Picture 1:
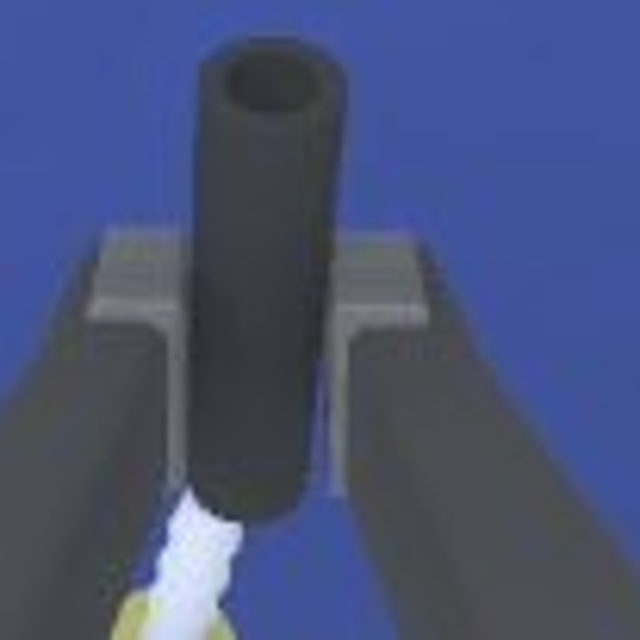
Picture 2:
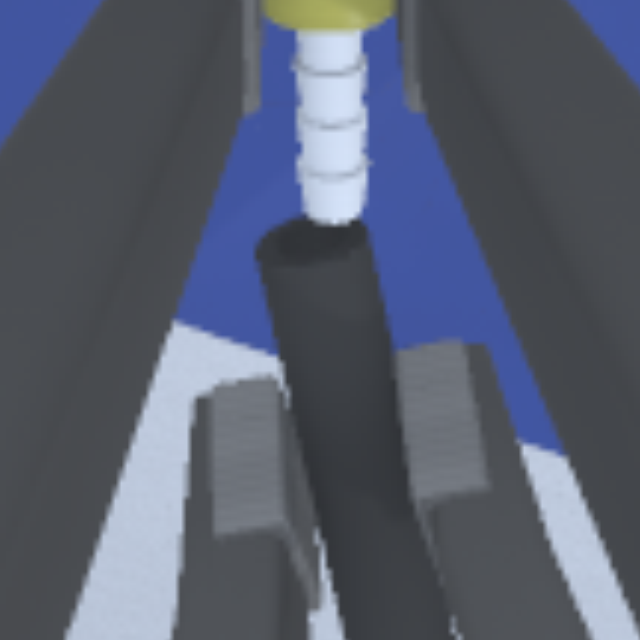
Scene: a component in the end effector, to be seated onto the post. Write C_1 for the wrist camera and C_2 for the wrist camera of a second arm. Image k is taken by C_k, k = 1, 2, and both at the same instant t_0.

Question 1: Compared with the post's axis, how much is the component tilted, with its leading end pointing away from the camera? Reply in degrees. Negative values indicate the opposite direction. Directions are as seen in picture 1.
7
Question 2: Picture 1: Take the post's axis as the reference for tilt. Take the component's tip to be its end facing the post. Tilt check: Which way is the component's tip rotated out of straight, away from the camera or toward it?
The tip is rotated 7° away from the camera.
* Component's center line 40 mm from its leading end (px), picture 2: (389, 588)
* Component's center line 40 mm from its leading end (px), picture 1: (267, 152)
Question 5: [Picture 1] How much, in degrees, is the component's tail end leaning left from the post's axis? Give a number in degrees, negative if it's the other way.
9
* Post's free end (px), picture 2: (334, 208)
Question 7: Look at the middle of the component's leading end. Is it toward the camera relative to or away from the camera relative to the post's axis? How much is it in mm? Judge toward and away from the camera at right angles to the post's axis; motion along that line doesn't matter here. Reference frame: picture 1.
Away, 0.8 mm
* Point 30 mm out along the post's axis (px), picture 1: (288, 260)
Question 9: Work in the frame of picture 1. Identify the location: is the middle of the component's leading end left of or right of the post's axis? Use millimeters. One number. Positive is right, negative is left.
2.2
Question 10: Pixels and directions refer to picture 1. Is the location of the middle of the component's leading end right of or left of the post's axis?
Right
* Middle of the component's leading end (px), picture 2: (311, 238)
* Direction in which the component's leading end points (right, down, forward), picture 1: [-0.02, 0.74, 0.67]
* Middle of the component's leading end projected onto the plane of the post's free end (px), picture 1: (239, 500)
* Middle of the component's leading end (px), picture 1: (247, 476)
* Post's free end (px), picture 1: (215, 498)
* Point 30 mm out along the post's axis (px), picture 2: (340, 467)
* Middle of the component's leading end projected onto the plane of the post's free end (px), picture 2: (310, 207)
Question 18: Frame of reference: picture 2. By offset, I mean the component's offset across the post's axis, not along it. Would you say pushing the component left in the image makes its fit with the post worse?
Yes
